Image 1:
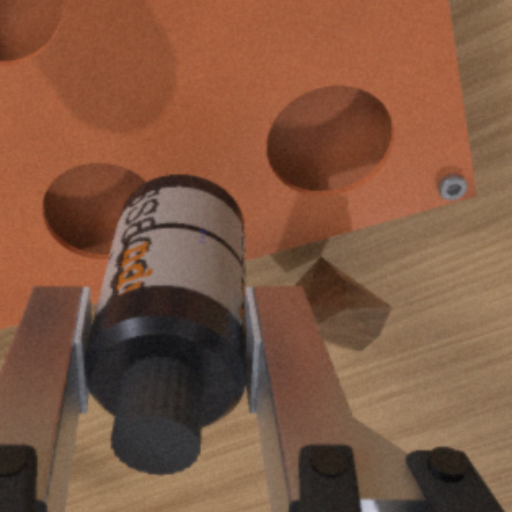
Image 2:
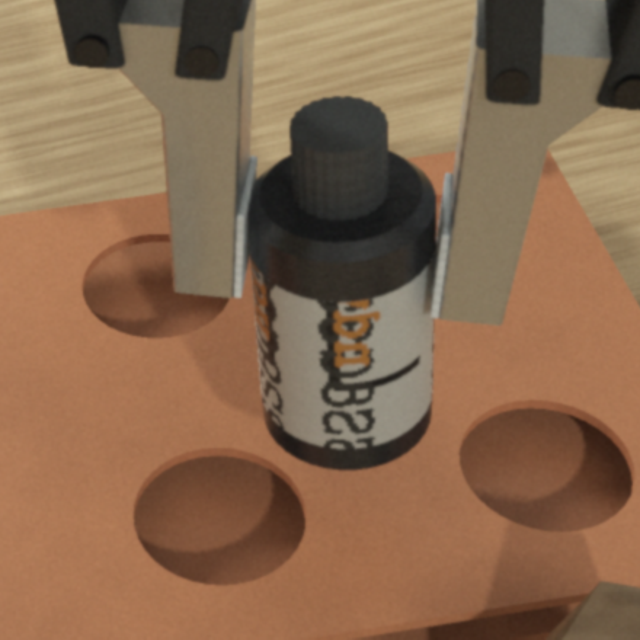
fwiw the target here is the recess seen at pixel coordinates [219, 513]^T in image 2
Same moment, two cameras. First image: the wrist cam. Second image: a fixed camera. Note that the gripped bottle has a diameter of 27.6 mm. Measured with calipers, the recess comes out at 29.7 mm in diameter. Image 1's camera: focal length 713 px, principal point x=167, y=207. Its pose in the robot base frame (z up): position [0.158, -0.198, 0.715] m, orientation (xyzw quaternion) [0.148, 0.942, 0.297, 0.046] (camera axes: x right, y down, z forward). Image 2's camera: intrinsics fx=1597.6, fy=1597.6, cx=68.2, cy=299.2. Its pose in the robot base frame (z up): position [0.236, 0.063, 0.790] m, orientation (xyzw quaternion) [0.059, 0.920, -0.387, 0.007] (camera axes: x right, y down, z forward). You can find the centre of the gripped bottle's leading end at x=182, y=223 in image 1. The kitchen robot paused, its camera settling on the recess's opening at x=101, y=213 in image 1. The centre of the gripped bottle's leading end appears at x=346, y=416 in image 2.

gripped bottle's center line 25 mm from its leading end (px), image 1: x=173, y=296
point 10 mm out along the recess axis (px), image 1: x=98, y=237
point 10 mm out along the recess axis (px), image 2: x=219, y=477
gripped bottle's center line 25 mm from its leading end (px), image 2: x=343, y=305
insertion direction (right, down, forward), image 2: [0.06, 0.71, 0.70]
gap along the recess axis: 17.7 mm
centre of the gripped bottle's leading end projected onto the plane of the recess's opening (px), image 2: x=340, y=483
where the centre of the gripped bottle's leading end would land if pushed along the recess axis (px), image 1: x=181, y=180
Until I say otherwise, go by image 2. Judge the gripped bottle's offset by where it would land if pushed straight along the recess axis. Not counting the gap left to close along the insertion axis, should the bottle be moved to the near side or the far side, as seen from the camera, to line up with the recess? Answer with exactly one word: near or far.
near
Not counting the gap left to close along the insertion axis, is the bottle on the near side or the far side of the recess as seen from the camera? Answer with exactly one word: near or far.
far
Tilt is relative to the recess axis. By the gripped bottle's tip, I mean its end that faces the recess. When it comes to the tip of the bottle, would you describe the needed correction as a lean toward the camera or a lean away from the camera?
Away
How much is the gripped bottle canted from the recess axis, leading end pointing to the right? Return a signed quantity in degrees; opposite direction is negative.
+5
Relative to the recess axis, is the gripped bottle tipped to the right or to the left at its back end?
left
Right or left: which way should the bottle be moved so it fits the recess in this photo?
left
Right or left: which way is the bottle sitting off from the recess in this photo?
right
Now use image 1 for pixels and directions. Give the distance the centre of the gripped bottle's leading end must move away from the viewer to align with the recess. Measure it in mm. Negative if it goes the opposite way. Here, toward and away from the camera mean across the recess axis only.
+11.3
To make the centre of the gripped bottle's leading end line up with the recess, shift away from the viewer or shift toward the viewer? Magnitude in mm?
away, 11.3 mm
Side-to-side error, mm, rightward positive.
19.1 mm
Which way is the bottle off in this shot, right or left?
It's off to the right.
